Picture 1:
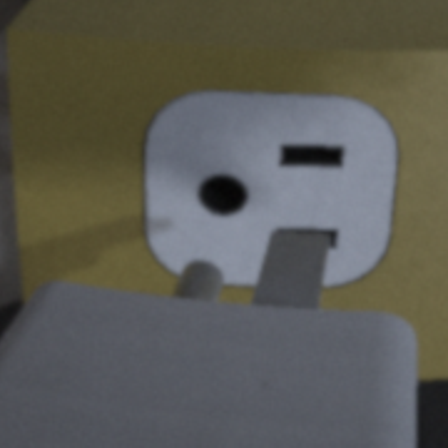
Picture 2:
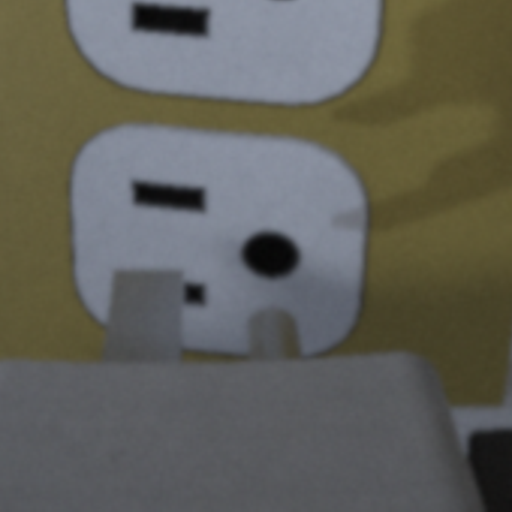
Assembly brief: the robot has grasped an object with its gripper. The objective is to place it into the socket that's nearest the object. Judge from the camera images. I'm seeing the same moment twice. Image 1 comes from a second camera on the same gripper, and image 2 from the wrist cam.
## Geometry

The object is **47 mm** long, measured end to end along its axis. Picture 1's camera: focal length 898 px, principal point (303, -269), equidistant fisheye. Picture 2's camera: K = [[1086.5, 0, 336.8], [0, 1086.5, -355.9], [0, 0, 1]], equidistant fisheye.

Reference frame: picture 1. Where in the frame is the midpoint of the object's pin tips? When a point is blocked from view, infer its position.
(255, 278)
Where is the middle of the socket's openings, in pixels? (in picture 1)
(269, 197)
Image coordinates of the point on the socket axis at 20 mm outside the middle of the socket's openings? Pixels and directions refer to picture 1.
(270, 285)
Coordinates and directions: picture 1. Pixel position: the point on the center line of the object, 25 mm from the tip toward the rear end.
(211, 424)
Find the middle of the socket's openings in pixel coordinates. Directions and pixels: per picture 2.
(216, 250)
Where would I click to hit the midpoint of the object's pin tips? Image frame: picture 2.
(208, 325)
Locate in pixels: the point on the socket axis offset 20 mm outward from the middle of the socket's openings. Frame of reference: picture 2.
(186, 358)
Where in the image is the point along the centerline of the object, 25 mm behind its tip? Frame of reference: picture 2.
(213, 507)
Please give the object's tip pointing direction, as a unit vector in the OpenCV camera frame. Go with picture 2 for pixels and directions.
[-0.11, -0.01, 0.99]
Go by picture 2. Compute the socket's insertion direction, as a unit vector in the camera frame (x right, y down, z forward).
[0.04, 0.00, 1.00]
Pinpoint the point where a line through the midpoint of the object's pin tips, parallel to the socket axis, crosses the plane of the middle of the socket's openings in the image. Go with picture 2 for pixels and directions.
(230, 239)
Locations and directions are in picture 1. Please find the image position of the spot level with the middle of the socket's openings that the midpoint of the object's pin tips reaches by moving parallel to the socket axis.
(256, 207)
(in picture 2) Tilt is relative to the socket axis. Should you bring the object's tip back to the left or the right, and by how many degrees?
The right, 9°
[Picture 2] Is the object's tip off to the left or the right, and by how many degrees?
The left, 9°
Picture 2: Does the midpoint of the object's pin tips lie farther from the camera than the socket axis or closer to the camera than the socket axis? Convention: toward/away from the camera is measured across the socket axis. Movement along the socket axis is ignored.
closer
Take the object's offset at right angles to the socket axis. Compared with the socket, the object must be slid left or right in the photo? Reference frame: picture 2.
Left
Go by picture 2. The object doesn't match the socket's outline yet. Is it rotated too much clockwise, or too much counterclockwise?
It's rotated too much counterclockwise.
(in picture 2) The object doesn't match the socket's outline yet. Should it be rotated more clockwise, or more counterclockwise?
It should be rotated more clockwise.
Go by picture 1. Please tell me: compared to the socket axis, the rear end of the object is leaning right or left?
left
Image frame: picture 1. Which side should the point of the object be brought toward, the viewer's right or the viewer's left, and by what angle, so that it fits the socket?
The viewer's left, 9°
